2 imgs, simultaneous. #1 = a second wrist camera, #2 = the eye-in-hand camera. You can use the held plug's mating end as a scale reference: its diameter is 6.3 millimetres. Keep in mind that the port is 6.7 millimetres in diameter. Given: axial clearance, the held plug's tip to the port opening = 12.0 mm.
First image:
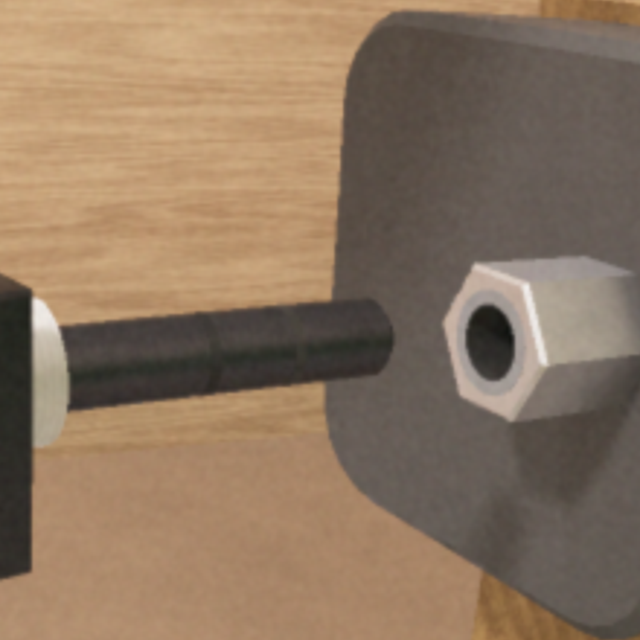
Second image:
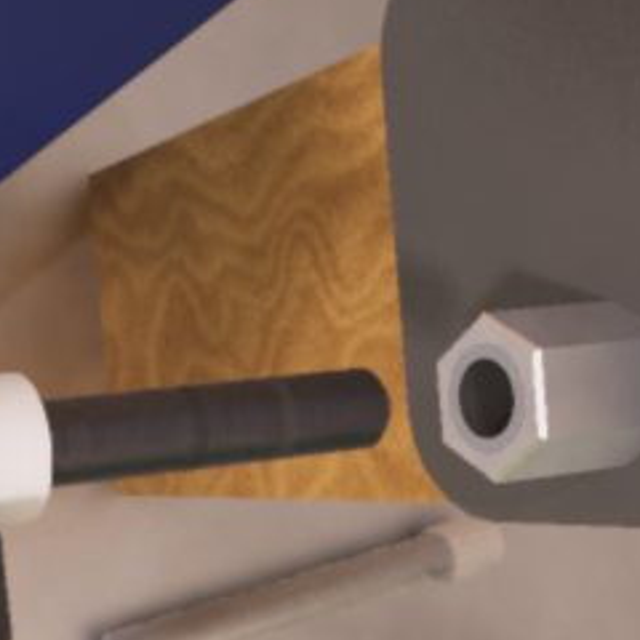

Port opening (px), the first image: (490, 342)
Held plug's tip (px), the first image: (377, 335)
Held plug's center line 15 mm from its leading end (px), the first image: (218, 352)
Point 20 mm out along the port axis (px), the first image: (297, 363)
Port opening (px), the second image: (485, 398)
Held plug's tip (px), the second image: (372, 407)
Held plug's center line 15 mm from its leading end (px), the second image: (204, 426)
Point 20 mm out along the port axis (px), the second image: (274, 422)
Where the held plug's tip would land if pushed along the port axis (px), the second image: (498, 392)
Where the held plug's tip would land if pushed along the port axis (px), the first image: (489, 324)
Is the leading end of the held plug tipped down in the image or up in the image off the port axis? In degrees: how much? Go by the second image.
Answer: 0°
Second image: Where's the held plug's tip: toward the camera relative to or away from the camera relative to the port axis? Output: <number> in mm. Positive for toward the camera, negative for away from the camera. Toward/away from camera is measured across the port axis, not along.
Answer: 1
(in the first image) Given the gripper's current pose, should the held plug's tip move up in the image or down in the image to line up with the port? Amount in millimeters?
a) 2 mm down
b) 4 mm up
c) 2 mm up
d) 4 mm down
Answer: a
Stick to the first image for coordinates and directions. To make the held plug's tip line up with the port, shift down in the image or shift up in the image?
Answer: Down
